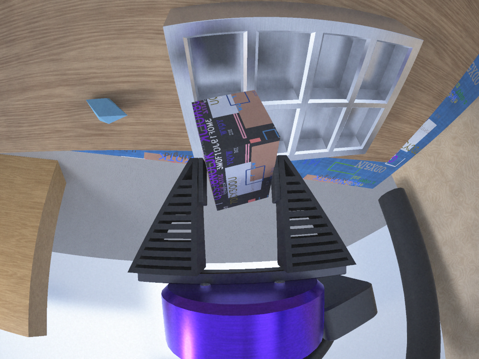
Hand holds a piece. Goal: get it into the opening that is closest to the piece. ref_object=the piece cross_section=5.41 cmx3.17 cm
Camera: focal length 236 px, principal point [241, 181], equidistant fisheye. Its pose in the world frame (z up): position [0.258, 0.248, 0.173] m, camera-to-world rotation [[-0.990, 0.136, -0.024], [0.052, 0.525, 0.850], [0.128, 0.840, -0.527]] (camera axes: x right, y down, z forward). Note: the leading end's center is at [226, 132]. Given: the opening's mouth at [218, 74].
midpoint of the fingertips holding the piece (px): [238, 160]
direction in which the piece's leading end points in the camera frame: [-0.28, -0.82, 0.49]
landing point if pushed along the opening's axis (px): [221, 92]
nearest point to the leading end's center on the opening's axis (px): [222, 113]
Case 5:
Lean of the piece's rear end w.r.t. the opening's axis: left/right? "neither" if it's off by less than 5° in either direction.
right
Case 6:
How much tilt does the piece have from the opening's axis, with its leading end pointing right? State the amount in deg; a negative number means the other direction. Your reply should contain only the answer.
-9
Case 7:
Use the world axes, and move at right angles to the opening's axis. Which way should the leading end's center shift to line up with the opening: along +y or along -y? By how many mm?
15 mm -y
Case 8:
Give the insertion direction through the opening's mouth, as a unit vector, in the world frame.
[0.00, 0.00, -1.00]
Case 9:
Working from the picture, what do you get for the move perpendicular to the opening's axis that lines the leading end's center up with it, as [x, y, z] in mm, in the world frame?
[0.5, -14.6, 0.0]
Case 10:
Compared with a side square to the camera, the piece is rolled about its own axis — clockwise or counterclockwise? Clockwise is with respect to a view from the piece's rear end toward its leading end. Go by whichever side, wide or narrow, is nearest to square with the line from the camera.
clockwise
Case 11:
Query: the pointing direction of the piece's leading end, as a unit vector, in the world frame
[0.16, -0.03, -0.99]
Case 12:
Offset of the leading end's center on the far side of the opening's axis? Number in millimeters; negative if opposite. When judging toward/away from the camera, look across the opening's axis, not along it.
15
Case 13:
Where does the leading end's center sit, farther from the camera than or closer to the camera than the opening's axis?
farther
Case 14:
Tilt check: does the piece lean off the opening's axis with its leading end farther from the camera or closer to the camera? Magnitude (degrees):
1° closer
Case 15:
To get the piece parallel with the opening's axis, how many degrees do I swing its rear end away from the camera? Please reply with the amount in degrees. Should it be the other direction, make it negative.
-1
